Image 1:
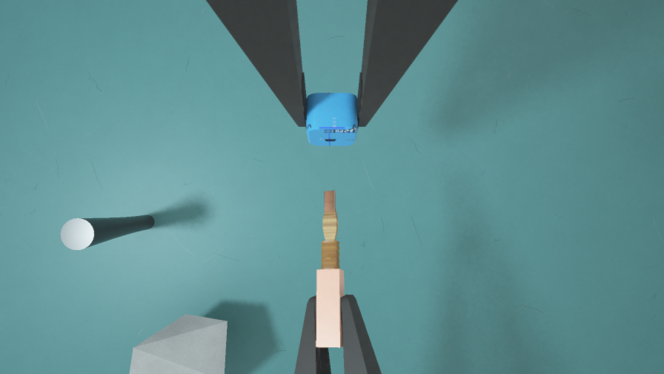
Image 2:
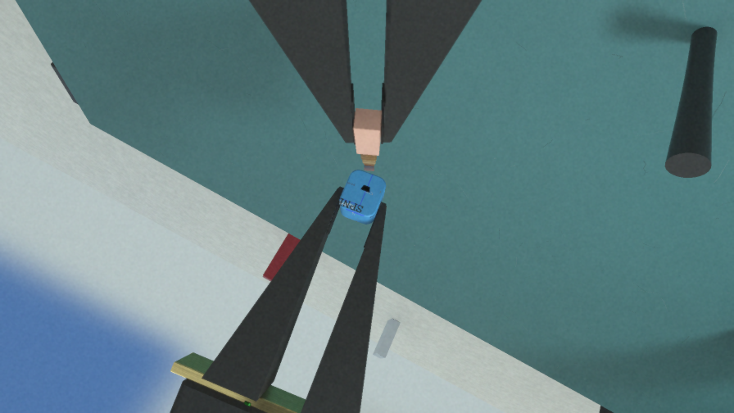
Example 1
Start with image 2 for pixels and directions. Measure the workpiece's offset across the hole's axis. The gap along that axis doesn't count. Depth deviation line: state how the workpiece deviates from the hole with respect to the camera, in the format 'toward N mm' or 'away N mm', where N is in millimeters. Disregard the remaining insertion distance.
away 2.8 mm
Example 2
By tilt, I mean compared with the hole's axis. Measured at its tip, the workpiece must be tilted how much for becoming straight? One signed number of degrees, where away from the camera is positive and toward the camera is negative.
-7°
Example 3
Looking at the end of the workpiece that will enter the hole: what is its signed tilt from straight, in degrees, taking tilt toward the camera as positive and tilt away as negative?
-7°
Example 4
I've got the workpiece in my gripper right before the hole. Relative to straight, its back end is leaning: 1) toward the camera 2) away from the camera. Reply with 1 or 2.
1
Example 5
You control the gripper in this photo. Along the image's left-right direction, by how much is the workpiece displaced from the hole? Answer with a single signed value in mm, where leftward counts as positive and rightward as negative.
-0.9 mm
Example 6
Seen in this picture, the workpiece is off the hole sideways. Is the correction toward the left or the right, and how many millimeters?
Toward the left, 0.9 mm
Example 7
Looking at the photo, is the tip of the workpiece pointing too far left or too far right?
It's pointing too far right.
